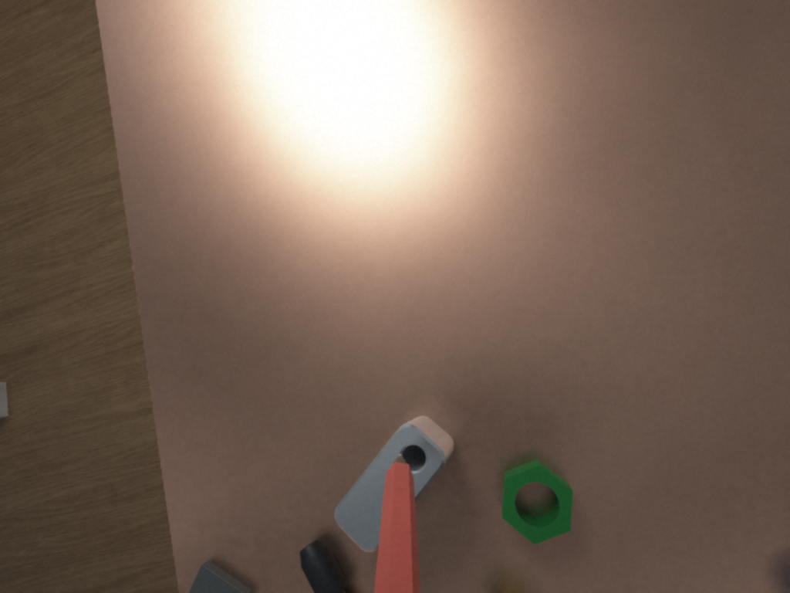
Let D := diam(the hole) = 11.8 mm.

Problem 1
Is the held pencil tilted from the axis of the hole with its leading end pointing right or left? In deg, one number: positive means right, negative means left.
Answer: -12

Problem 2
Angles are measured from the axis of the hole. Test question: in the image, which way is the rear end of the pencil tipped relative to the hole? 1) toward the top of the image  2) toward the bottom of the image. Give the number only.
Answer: 2

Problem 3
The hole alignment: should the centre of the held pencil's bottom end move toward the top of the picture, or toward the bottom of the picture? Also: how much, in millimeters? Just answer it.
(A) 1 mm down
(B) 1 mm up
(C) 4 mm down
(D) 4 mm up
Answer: C

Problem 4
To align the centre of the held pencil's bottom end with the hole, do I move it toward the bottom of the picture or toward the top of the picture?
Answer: Down

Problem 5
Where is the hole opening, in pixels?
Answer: [413, 458]

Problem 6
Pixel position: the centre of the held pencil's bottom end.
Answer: [400, 454]

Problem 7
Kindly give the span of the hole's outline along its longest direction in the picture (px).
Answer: 26 px

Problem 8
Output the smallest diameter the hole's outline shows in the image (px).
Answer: 24 px

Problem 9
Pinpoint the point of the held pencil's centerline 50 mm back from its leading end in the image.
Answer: [399, 508]

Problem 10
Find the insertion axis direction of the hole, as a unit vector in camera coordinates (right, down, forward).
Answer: [0.22, 0.16, 0.96]

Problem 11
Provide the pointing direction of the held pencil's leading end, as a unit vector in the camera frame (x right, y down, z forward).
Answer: [0.02, 0.00, 1.00]

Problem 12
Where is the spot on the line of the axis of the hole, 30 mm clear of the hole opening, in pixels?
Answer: [399, 471]

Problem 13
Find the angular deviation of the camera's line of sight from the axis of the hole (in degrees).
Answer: 15°

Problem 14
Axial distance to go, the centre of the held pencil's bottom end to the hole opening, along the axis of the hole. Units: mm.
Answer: Unclear when looking along the axis: probably 7 to 31 mm. A side view would settle it.

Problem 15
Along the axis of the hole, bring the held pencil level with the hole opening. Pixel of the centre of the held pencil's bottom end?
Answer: [408, 448]
